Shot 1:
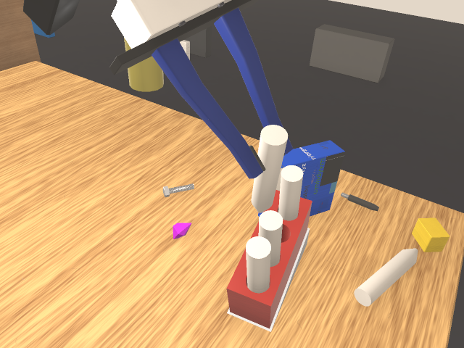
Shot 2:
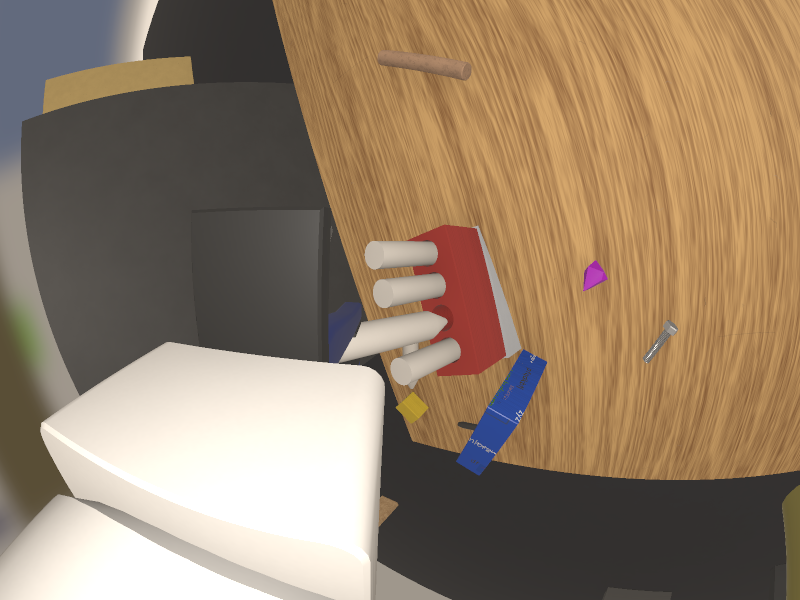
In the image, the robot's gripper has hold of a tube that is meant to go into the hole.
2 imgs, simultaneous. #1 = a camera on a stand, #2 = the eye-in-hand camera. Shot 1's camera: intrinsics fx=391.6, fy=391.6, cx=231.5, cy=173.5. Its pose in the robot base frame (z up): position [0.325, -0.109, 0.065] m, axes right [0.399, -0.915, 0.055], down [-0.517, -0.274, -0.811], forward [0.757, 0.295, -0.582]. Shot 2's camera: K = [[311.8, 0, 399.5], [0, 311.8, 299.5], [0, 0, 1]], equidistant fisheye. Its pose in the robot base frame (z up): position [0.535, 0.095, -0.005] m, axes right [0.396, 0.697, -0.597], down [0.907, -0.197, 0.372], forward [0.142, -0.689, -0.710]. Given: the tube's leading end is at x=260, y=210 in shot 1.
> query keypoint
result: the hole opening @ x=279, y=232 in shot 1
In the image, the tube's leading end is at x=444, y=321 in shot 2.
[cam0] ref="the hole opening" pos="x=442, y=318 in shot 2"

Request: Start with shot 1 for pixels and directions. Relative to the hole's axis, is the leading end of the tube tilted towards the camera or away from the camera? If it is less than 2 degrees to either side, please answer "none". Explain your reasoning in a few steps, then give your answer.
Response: Leading end at x=260, y=210
50 mm back along its center line: x=266, y=179
If it were straight, that would be at x=260, y=175
The difference has a component of 3.8 px towards the camera
At about 0.93 px/mm, that's 3.8 / 0.93 = 4.1 mm
Its tail end leans asin(4.1 / 50) = 5° that way, so its leading end points away from the camera
Final answer: away

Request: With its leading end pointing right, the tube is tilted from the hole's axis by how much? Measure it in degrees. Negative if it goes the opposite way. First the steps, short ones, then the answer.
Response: Leading end at x=260, y=210
50 mm back along its center line: x=266, y=179
If it were straight, that would be at x=260, y=175
The difference has a component of 5.7 px right
At about 1.22 px/mm, that's 5.7 / 1.22 = 4.7 mm
Its tail end leans asin(4.7 / 50) = 5° that way, so its leading end points left
Final answer: -5

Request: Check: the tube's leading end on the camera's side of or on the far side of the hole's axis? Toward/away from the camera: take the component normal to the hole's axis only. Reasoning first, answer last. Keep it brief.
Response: Shot 1: leading end at x=260, y=210, hole at x=279, y=232
Shot 2: leading end at x=444, y=321, hole at x=442, y=318
Let g be the gap along the axis, d the offset away from shot 1's camera, and s the offset to the right in shot 1
s ≈ -18.4 mm
In shot 1 it looks 18.6 mm out along the axis: 0.54 g + 0.84 d + 0.04 s = 18.6
In shot 2 it looks -1.1 mm out along the axis: 0.6 g - 0.19 d + 0.78 s = -1.1
Solving: g = 24.4 mm, d = 7.3 mm
Final answer: far side
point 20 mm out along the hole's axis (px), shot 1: x=280, y=221
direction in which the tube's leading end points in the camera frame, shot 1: [-0.04, 0.58, 0.81]
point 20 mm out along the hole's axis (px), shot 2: x=426, y=322
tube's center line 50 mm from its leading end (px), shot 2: x=388, y=333
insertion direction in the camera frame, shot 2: [0.68, -0.13, 0.73]
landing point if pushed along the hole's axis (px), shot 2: x=462, y=315
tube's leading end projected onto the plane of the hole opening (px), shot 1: x=260, y=225
